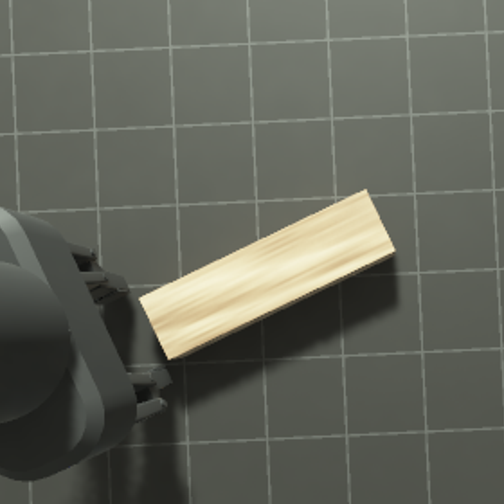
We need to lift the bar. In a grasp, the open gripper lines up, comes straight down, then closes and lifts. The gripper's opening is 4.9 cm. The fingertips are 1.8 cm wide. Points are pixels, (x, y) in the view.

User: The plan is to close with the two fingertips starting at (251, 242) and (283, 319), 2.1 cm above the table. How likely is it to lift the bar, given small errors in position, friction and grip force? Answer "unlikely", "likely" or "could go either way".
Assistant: could go either way
